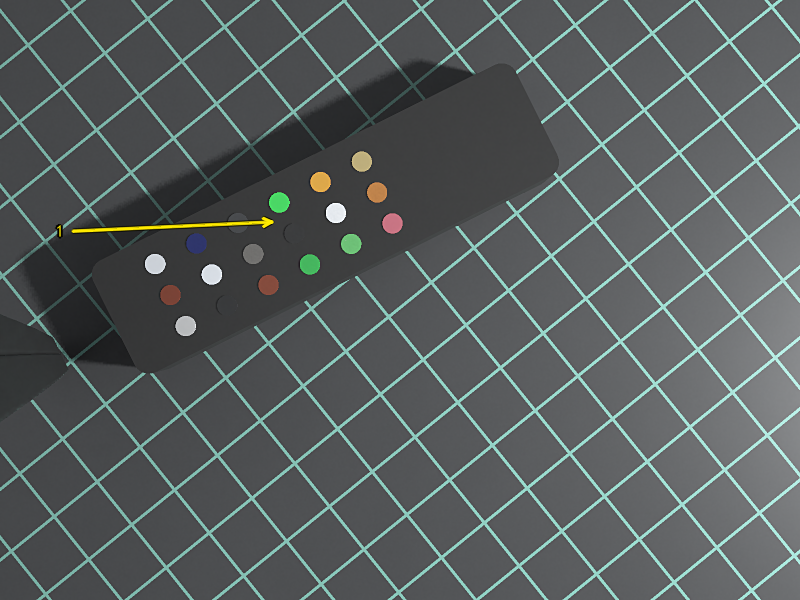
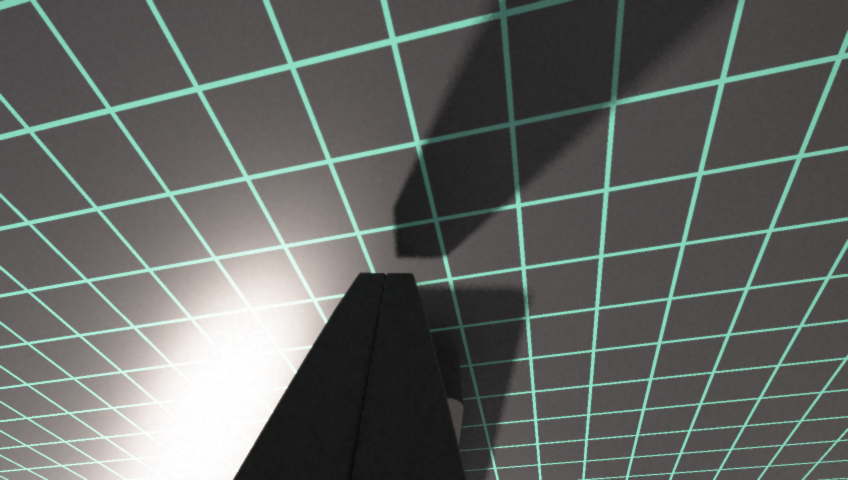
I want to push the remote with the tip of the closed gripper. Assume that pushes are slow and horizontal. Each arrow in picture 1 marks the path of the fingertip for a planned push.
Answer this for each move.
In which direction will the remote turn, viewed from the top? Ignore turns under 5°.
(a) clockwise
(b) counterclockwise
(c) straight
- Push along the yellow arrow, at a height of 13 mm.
b
